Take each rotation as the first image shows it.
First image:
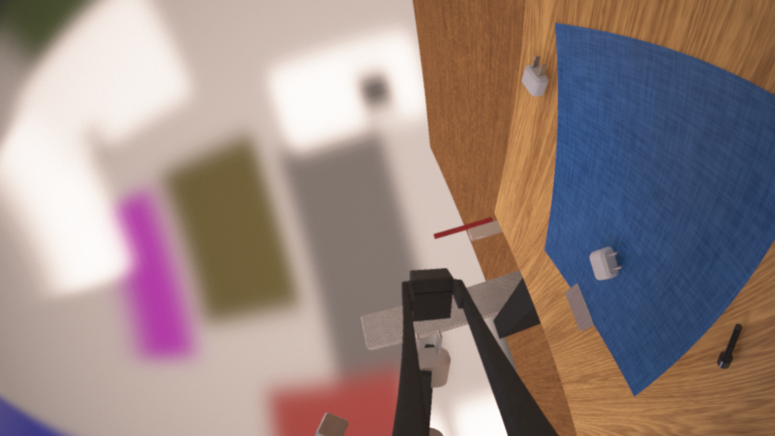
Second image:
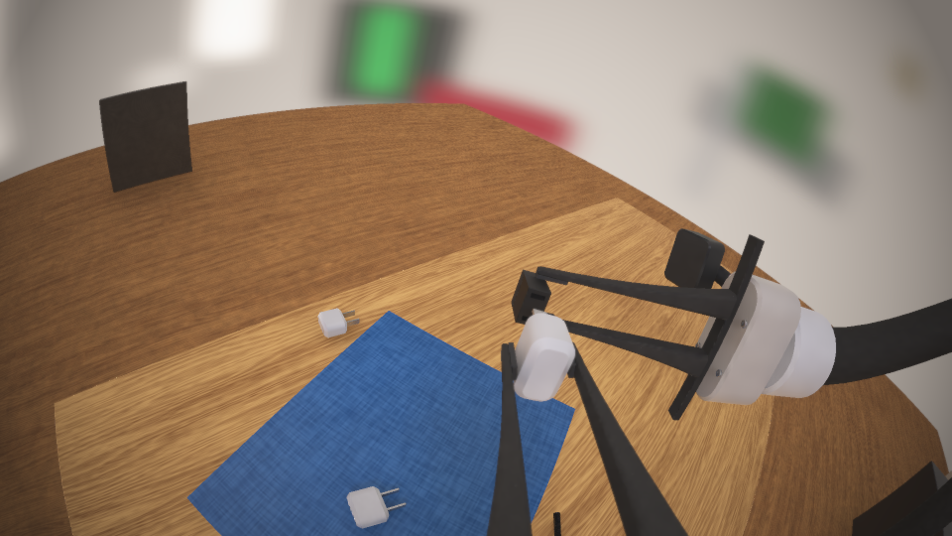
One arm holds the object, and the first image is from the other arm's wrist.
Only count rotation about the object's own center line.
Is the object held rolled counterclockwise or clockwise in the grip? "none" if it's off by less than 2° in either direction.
counterclockwise
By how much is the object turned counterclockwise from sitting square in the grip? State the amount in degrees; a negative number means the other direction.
17
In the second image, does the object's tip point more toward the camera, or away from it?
away
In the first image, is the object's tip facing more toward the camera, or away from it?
toward
